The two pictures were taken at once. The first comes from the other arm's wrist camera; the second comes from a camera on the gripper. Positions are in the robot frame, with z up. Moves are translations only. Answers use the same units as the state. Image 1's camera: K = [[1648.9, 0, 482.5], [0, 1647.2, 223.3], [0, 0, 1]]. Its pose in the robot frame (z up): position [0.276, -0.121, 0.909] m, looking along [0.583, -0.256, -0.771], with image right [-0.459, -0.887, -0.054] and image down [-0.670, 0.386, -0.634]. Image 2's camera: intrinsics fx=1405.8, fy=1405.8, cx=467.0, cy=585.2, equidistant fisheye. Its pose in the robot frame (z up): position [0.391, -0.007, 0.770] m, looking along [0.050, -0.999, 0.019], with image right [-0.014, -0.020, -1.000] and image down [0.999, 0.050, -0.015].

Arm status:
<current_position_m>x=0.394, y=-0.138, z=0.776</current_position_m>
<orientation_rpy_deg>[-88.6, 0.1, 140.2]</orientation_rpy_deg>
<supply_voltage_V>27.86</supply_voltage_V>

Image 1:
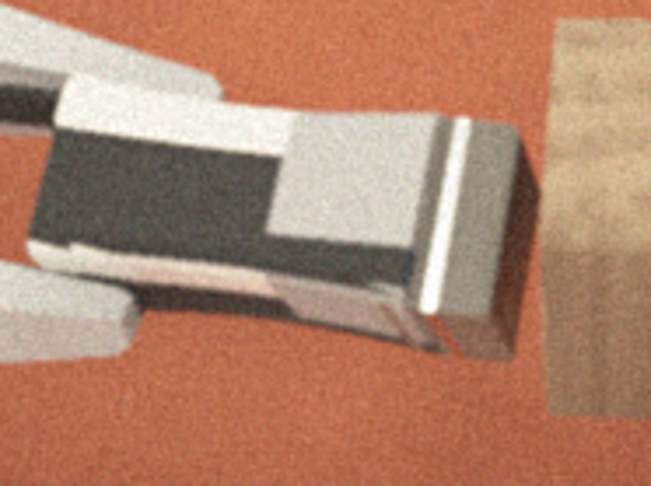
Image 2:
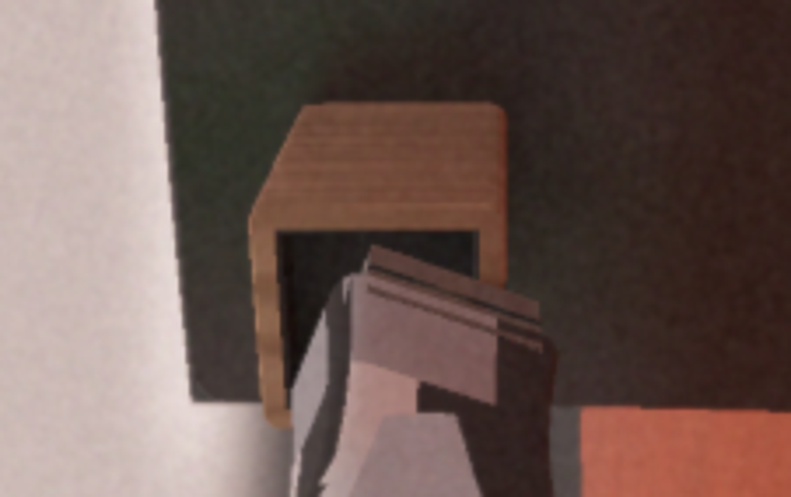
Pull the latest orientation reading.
[-88.6, 0.1, 140.2]
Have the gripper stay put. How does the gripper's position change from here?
x=0.000, y=0.000, z=0.000
